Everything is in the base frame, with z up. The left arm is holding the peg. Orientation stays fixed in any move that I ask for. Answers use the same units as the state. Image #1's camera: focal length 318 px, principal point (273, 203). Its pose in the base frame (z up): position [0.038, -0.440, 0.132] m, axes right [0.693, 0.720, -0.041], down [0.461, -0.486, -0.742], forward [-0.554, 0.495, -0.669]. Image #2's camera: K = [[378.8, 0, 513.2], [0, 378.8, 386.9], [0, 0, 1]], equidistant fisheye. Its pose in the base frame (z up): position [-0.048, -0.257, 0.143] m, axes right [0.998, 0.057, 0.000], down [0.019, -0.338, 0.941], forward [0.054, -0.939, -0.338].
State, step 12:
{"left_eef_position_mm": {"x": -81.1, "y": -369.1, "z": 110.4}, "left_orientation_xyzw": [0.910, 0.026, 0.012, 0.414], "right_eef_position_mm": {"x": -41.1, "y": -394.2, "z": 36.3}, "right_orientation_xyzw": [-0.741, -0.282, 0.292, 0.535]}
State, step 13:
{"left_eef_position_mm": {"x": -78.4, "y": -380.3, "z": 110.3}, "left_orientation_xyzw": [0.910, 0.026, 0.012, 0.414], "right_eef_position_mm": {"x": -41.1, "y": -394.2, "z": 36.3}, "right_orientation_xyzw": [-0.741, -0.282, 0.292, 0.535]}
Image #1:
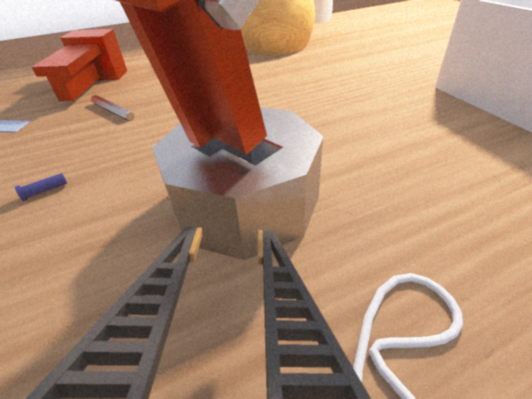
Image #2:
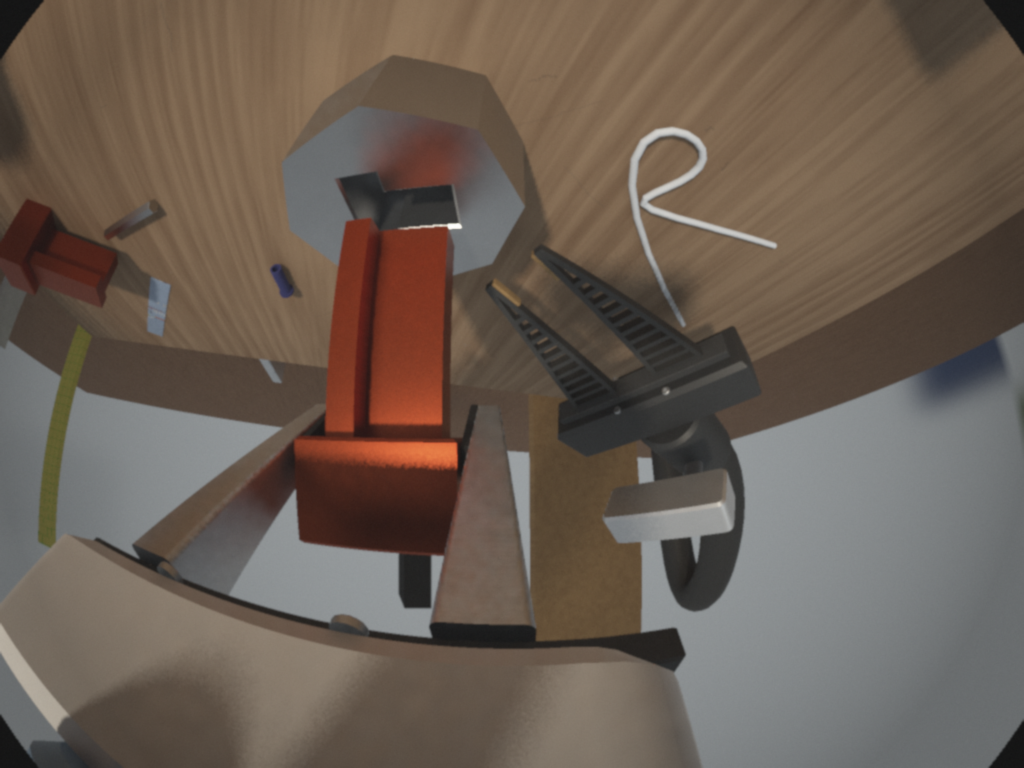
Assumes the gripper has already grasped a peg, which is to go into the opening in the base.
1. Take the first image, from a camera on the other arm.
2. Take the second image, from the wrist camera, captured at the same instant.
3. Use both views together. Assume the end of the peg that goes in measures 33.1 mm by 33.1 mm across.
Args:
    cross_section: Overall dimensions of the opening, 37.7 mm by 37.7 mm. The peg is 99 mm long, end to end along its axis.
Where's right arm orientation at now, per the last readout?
[-0.741, -0.282, 0.292, 0.535]

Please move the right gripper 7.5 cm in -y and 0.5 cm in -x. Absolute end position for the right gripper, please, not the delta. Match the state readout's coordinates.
{"x": -46.1, "y": -469.2, "z": 36.3}

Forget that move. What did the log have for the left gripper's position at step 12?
{"x": -81.1, "y": -369.1, "z": 110.4}

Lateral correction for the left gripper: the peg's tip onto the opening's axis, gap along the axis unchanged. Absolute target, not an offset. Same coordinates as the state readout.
{"x": -79.7, "y": -374.5, "z": 110.3}
